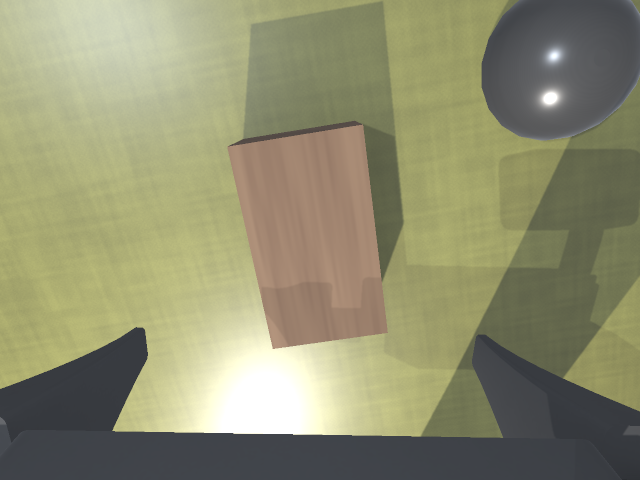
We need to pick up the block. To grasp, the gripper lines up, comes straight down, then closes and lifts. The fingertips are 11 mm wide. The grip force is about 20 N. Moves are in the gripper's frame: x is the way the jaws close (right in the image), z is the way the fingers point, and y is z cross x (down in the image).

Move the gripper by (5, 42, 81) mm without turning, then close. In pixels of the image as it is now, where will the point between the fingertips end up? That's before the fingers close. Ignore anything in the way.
(321, 327)

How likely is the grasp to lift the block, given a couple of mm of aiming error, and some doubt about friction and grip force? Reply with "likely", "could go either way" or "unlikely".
unlikely

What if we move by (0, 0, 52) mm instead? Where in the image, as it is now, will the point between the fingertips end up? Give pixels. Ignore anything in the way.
(312, 277)

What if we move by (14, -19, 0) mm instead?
(358, 292)

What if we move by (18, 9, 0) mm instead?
(365, 371)

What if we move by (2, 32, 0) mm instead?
(316, 428)
